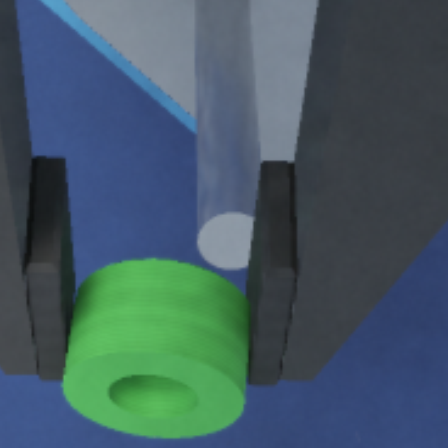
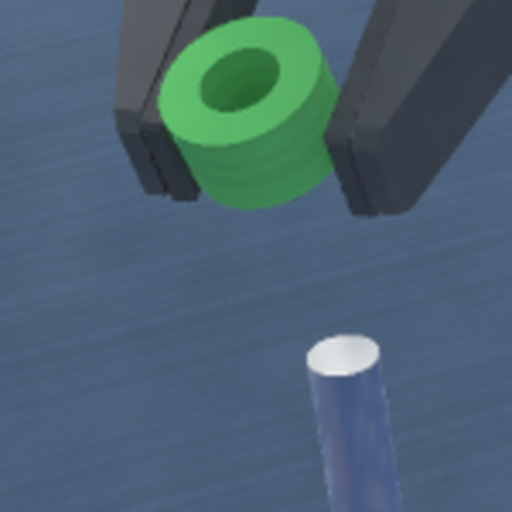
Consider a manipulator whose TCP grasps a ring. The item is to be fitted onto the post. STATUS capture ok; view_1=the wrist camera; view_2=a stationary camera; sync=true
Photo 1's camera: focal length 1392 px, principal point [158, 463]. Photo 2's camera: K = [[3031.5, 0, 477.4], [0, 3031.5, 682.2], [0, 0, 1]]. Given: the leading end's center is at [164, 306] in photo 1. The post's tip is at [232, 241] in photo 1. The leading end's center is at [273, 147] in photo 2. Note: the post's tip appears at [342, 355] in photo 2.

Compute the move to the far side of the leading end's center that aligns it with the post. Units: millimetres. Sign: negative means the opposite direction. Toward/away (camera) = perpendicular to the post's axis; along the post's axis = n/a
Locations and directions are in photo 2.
-7.8

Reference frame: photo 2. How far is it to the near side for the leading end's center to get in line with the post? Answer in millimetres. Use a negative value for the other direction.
7.8

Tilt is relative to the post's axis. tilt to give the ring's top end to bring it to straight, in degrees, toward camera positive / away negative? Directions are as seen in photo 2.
-15.7°

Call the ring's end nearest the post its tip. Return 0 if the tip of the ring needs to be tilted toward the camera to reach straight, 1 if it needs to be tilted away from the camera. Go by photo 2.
0

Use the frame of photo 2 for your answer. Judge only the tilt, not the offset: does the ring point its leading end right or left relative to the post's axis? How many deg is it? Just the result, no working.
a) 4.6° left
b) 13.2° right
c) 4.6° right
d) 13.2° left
b

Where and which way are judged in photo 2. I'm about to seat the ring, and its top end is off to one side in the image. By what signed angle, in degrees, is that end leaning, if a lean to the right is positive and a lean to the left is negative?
-13.2°
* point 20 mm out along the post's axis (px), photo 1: [238, 390]
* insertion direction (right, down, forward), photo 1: [0.01, -0.71, 0.70]
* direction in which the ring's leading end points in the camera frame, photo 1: [0.10, -0.90, 0.42]
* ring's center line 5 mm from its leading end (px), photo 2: [252, 106]
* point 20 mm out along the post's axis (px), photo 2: [310, 148]
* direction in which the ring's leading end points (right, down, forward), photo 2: [0.29, 0.53, 0.80]
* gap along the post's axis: 16.5 mm
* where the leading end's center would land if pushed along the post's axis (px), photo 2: [300, 313]
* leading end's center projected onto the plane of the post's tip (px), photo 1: [165, 187]
